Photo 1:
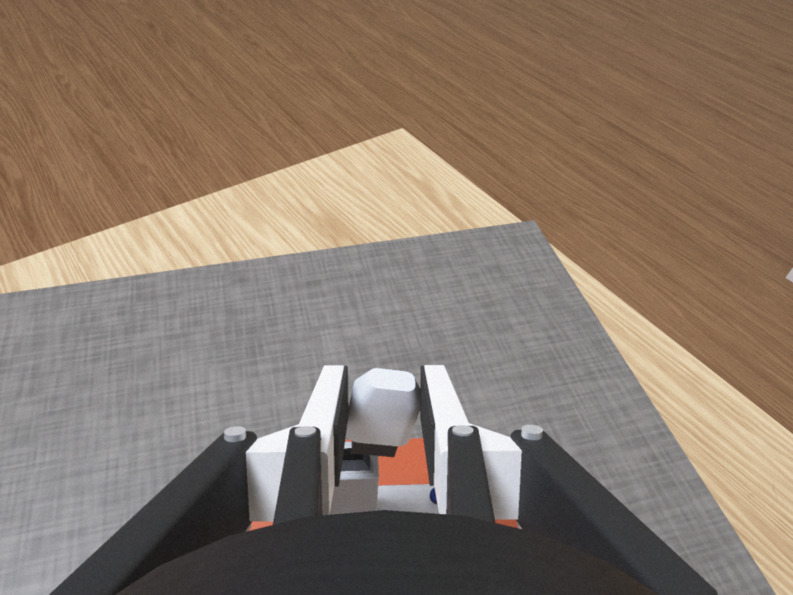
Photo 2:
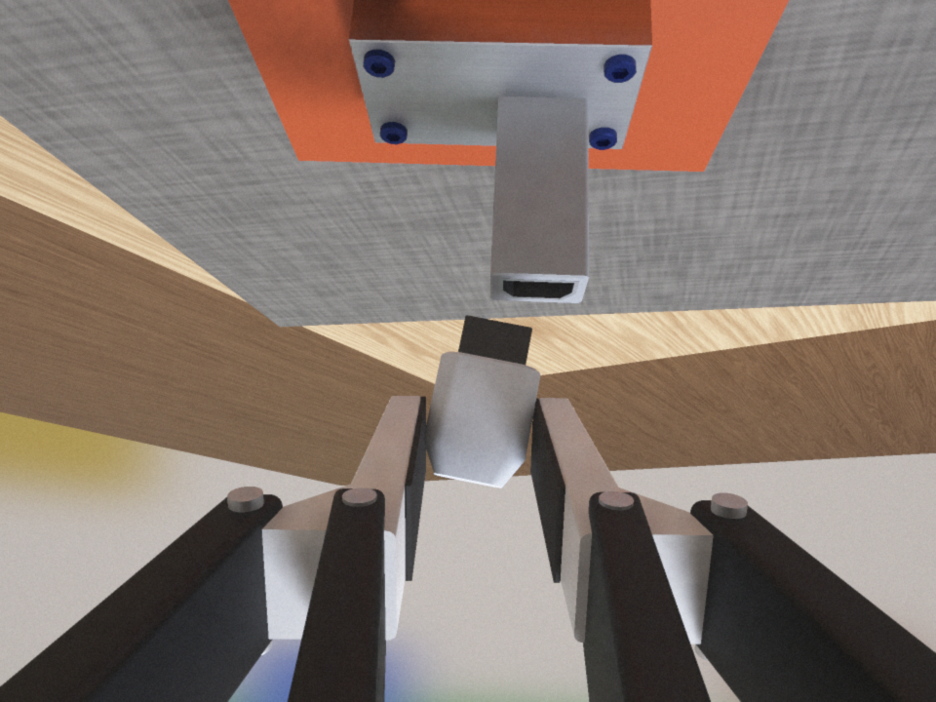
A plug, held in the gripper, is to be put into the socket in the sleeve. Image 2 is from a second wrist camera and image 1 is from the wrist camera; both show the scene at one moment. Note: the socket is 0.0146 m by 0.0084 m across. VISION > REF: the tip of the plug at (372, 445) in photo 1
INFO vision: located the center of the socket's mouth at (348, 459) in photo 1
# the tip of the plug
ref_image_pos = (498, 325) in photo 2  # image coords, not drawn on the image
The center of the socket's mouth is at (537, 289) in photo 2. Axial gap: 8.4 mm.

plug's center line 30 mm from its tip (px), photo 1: (390, 384)
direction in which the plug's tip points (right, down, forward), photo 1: [-0.19, 0.74, 0.64]
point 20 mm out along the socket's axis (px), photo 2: (535, 380)
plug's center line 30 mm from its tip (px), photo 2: (470, 469)
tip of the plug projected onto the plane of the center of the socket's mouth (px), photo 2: (500, 288)
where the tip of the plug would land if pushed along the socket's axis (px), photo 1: (372, 458)
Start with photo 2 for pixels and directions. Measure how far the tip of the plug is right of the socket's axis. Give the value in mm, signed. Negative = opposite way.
-7.9
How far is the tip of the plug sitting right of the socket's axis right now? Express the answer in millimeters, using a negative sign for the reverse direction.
-7.9
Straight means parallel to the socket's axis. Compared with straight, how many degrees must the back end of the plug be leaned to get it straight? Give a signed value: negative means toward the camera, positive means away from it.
-5°
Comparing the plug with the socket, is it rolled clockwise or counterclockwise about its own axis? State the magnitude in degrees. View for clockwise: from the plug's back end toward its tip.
clockwise, 2°
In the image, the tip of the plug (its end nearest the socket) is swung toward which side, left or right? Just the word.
right
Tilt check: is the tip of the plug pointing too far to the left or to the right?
right
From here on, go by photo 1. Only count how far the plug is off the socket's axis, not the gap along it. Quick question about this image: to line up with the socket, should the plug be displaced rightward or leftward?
It should be displaced leftward.
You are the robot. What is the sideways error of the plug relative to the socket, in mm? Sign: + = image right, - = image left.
+7.9 mm
